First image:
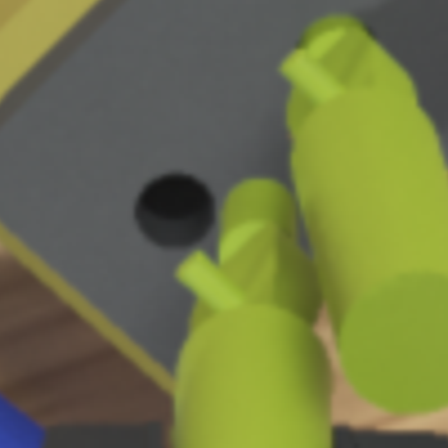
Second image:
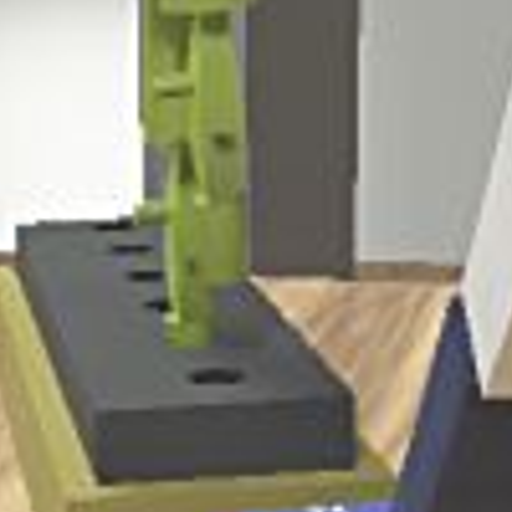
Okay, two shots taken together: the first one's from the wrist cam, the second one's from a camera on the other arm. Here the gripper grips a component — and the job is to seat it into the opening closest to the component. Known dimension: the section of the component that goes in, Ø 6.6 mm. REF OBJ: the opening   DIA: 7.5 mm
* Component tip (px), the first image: [260, 213]
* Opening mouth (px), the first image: [175, 211]
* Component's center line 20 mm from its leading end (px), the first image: [257, 299]
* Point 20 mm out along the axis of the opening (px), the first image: [181, 294]
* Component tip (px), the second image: [222, 279]
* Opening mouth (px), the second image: [216, 377]
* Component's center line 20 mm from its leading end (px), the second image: [215, 126]
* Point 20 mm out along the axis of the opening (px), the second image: [215, 223]
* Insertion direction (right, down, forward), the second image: [0.05, 0.94, 0.34]
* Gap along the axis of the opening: 11.0 mm
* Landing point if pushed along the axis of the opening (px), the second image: [223, 360]
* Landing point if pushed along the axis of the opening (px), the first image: [253, 170]
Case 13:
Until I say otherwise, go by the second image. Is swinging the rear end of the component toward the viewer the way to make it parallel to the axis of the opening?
No
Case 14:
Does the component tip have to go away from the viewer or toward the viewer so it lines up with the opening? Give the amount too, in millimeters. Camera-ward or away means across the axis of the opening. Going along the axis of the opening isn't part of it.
8.1 mm toward
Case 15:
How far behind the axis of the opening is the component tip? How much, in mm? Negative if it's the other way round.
8.1
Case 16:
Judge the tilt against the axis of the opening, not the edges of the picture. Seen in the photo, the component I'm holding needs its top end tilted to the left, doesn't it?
No
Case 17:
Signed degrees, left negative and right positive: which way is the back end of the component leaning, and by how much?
-2°
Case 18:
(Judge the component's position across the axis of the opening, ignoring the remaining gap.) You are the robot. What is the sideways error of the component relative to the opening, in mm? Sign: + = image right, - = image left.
+0.9 mm
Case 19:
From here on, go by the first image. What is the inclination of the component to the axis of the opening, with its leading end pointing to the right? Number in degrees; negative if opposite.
4
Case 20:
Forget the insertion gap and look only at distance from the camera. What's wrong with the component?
Too close to the camera.
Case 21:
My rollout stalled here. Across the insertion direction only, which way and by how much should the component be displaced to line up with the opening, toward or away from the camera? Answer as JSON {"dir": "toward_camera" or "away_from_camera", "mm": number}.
{"dir": "away_from_camera", "mm": 3.0}
